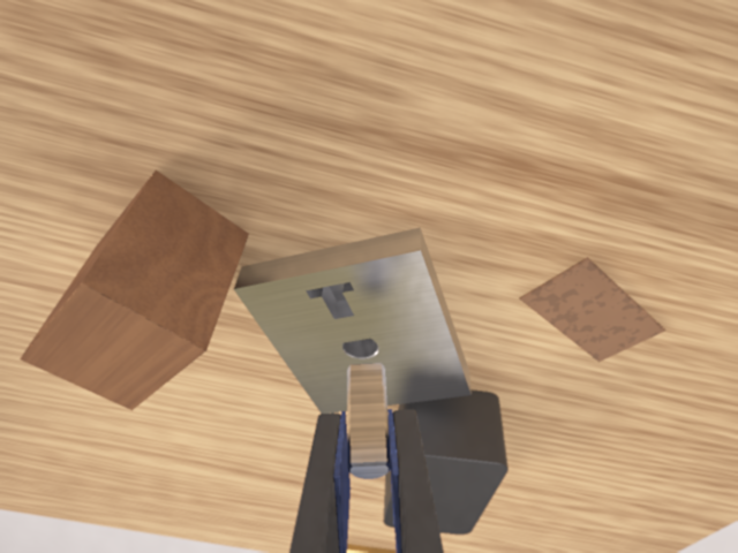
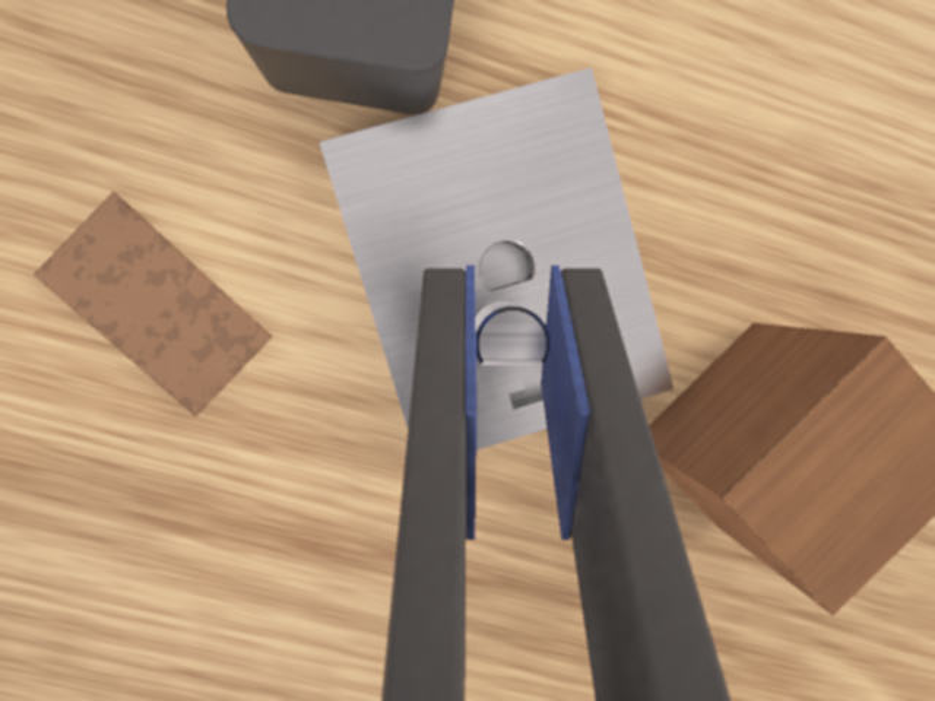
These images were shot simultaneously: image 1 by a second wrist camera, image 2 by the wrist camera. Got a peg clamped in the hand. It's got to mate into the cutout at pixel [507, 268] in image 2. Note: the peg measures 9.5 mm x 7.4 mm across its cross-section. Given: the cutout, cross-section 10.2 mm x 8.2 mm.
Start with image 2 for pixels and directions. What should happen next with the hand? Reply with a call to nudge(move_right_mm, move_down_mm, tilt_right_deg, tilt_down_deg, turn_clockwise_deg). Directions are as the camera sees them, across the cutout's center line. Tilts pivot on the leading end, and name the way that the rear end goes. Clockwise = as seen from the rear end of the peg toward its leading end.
nudge(3.3, -10.4, 5, 0, -16)
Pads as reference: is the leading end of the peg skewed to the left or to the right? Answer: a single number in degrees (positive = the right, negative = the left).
0
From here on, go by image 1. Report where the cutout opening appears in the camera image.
[360, 347]
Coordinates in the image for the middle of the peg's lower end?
[366, 368]
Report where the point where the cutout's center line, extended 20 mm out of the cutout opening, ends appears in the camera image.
[354, 407]
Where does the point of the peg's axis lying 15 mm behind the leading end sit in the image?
[367, 420]
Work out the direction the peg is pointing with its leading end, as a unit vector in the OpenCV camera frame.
[-0.03, -0.69, 0.72]
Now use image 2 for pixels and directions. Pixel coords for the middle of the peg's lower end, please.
[501, 330]
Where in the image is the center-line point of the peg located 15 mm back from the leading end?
[506, 336]
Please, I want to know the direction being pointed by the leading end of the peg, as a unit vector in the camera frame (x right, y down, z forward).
[0.00, -0.09, 1.00]
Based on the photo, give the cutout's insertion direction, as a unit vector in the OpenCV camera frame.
[-0.09, -0.09, 0.99]
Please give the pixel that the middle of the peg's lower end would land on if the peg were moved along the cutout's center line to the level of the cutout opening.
[489, 325]
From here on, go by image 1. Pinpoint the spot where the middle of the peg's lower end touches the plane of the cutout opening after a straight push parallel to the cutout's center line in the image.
[370, 323]
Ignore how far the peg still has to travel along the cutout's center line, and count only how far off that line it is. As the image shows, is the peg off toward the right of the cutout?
Yes
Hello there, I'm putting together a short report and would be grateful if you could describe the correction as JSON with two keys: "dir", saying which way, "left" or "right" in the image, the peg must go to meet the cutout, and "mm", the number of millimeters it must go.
{"dir": "left", "mm": 2.1}
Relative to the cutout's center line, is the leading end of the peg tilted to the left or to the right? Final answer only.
Left
